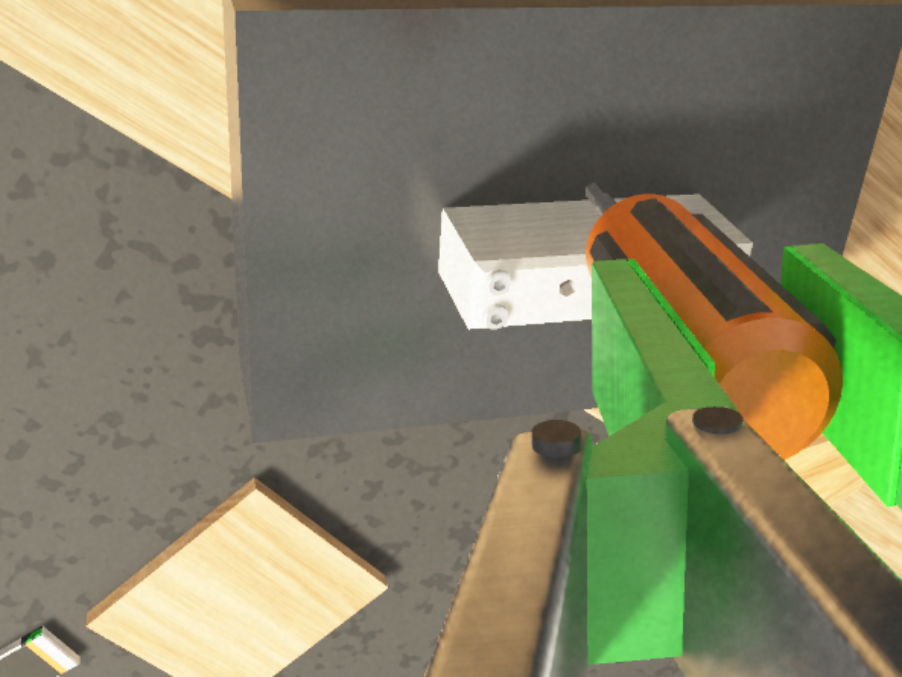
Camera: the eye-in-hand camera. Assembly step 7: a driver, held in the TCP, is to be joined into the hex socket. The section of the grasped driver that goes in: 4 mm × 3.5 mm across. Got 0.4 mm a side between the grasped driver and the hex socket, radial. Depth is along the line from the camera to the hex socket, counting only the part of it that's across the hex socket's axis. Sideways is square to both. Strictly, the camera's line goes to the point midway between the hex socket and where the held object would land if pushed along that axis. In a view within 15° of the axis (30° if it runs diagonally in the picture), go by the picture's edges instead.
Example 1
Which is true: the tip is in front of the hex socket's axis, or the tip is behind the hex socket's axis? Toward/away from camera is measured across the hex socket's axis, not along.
In front

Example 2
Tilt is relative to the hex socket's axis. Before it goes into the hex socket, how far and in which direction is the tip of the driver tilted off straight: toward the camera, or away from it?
14° away from the camera

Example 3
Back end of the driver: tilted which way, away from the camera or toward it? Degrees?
Toward the camera, 14°

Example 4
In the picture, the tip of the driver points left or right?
right

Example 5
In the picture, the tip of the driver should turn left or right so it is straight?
left

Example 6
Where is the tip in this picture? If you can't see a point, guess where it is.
x=593, y=190

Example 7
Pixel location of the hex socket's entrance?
x=567, y=288

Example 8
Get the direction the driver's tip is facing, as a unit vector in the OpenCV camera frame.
[-0.06, -0.38, 0.92]

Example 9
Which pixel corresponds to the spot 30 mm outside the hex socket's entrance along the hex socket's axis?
x=616, y=355

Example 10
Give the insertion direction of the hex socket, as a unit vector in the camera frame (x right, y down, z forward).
[-0.23, -0.51, 0.83]

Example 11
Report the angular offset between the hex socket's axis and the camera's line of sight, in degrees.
36°

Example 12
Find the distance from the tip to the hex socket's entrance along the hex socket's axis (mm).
7.0 mm

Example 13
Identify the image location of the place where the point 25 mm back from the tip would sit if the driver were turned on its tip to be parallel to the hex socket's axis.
x=639, y=241

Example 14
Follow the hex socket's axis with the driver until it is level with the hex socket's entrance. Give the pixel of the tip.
x=582, y=177

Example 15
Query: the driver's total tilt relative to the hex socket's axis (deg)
14°
